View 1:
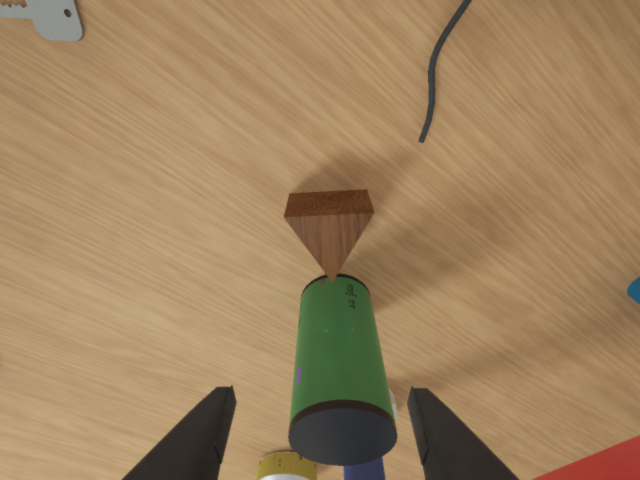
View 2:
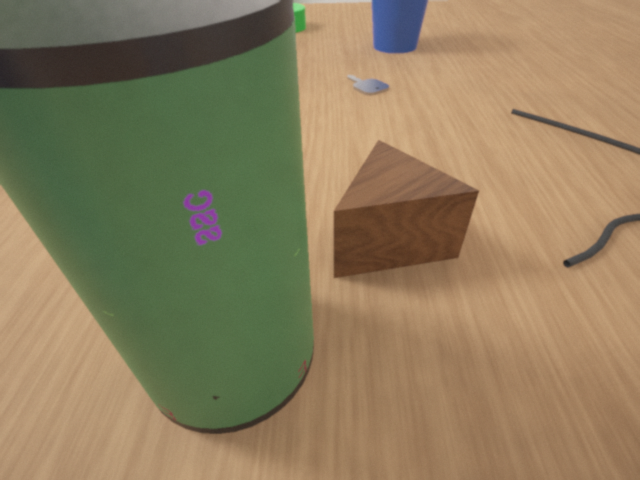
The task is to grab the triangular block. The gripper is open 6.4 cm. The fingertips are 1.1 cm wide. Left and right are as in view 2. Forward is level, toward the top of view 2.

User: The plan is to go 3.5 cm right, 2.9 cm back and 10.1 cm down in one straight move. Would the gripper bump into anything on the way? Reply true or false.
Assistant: false
